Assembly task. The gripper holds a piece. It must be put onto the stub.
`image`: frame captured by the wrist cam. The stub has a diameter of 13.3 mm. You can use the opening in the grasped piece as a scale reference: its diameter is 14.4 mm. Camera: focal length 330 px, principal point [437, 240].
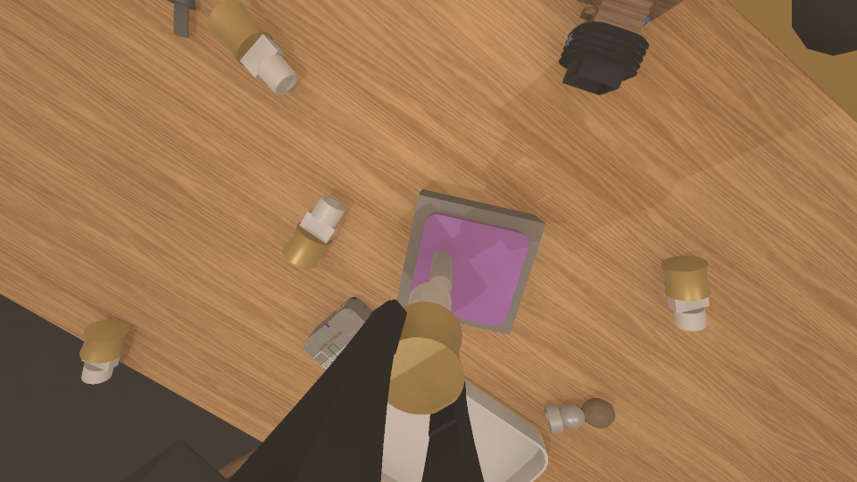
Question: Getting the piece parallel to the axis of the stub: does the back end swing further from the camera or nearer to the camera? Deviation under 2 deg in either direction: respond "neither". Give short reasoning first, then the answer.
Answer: If it were straight, the piece would be seen about 27° from end-on
It's seen about 27° from end-on
Its back end leans 27 - 27 = 0°
Final answer: neither
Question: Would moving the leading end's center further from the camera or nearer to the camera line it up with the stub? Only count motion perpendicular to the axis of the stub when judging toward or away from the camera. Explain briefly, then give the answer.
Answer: Leading end at [430, 301], stub at [439, 288]
Gap along the axis ≈ 26.3 mm
Pushed straight on, it lands at [433, 279]
Its miss has a component of 8.2 px nearer to the camera
Scale that way ≈ 1.71 px/mm
Offset = 8.2 / 1.71 = 4.8 mm
Final answer: Further
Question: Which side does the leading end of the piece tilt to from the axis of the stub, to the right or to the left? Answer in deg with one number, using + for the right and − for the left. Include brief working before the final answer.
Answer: Leading end at [430, 301]
50 mm back along its center line: [419, 372]
If it were straight, that would be at [419, 372]
The difference has a component of 0.0 px to the left
At about 3.17 px/mm, that's 0.0 / 3.17 = 0.0 mm
Its back end leans asin(0.0 / 50) = 0° that way
Final answer: 0
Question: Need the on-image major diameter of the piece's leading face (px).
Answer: 42
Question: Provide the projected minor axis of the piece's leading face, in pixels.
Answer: 38
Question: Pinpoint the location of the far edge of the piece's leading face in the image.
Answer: [428, 320]
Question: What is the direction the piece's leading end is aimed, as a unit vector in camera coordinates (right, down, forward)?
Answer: [0.05, -0.27, 0.96]
